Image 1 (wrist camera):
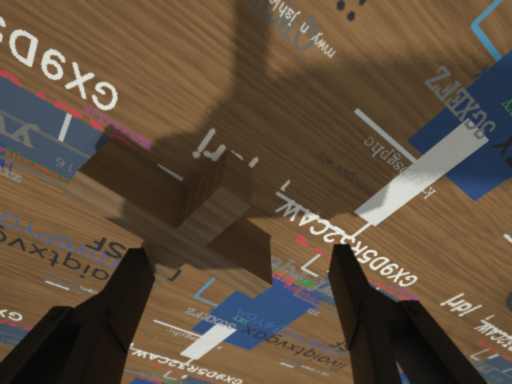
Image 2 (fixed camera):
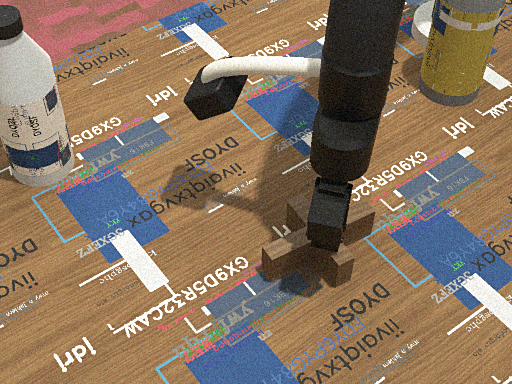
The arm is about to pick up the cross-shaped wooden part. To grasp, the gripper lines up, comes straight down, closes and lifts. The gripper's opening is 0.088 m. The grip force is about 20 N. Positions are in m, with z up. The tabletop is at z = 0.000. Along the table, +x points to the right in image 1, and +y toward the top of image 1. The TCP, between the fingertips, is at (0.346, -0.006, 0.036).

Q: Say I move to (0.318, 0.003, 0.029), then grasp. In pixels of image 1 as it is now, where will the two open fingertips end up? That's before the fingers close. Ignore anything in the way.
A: (93, 240) and (273, 236)

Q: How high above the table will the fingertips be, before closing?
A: 0.029 m

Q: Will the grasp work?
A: Yes

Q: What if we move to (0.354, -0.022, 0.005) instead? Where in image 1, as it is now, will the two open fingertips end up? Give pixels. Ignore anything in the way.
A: (185, 240) and (328, 237)
